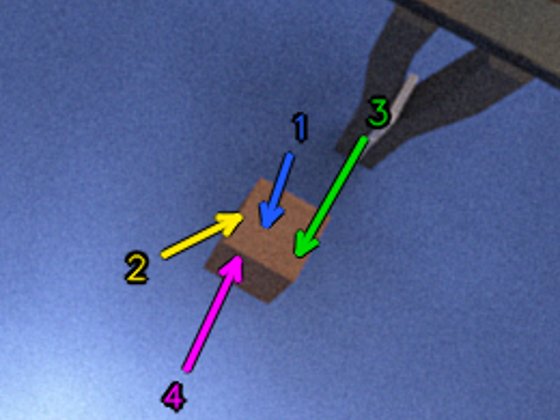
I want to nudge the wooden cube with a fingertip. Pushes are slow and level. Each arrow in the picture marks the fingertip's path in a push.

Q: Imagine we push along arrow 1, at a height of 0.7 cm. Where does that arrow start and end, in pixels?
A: From (289, 155) to (266, 223)

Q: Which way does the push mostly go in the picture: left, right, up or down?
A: down

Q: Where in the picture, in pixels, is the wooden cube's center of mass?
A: (264, 243)

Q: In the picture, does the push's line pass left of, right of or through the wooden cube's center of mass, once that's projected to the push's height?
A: Through it

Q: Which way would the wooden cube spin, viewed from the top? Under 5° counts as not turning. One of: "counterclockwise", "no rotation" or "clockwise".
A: no rotation
